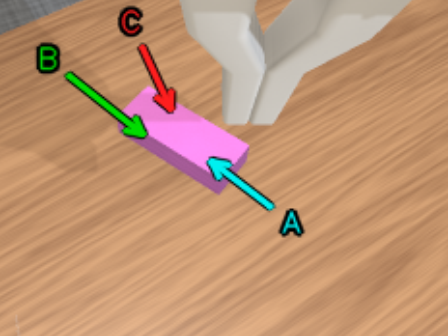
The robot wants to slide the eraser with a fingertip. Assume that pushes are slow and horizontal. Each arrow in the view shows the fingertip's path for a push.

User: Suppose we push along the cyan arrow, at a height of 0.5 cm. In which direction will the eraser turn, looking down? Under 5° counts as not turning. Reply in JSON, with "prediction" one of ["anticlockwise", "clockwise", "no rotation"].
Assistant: {"prediction": "no rotation"}
